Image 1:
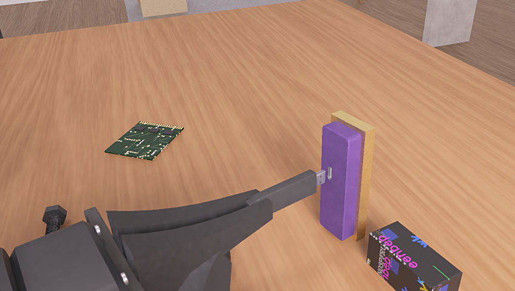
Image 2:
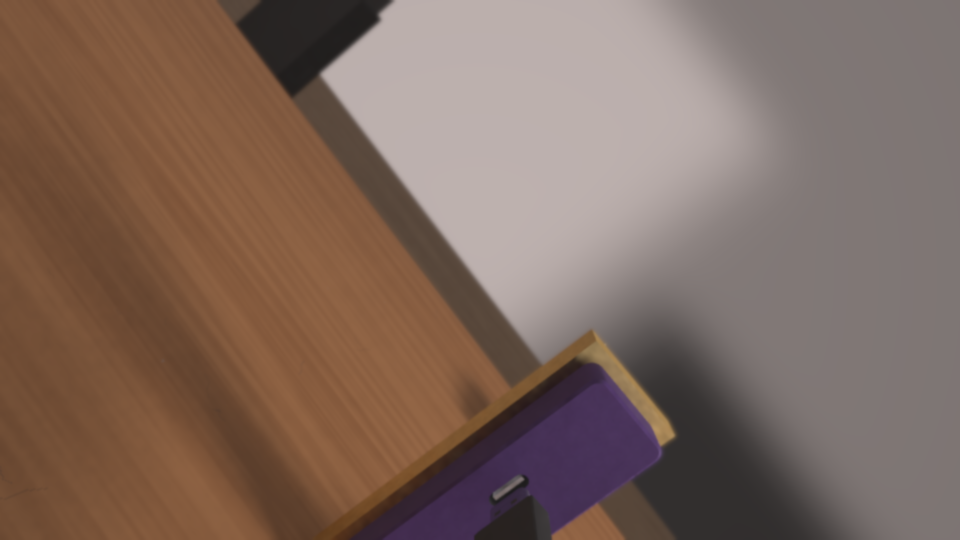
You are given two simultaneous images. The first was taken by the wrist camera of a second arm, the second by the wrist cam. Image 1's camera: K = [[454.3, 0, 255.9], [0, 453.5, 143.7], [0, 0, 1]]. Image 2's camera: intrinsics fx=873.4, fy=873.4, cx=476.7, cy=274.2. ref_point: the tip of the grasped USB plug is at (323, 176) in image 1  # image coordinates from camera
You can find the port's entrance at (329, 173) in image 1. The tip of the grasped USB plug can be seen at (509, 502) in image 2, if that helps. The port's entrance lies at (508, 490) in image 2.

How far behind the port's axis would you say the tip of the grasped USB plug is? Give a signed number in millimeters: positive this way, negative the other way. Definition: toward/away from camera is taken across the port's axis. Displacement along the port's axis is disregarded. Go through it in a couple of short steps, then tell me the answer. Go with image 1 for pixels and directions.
Image 1: tip at (323, 176), port at (329, 173)
Image 2: tip at (509, 502), port at (508, 490)
Let g be the gap along the axis, d the offset away from image 1's camera, and s the offset downward in image 1
s ≈ 0.0 mm
In image 1 it looks 3.4 mm out along the axis: 0.83 g + 0.56 d = 3.4
In image 2 it looks -0.1 mm across the axis (right is positive): -0.98 d - 0.21 s = -0.1
Solving: g = 4.0 mm, d = 0.1 mm
Answer: 0.1

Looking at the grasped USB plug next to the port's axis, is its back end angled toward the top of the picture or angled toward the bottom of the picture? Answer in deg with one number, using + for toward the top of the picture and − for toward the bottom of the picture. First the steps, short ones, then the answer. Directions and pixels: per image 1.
Tip at (323, 176)
30 mm back along its center line: (278, 197)
If it were straight, that would be at (278, 197)
The difference has a component of 0.1 px toward the top of the picture
At about 1.99 px/mm, that's 0.1 / 1.99 = 0.1 mm
Its back end leans asin(0.1 / 30) = 0° that way
Answer: 0
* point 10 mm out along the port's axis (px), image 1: (315, 179)
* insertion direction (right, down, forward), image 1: [0.83, -0.32, 0.46]
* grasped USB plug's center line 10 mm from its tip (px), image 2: (511, 533)
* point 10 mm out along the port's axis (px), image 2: (511, 519)
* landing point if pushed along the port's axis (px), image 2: (508, 490)
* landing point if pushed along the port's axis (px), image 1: (329, 173)
